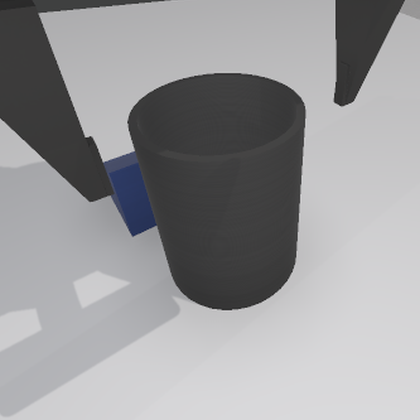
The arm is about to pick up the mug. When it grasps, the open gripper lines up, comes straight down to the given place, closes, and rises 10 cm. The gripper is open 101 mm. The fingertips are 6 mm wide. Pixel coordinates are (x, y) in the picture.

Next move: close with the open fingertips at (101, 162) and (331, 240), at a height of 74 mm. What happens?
It slips out as the fingers close.
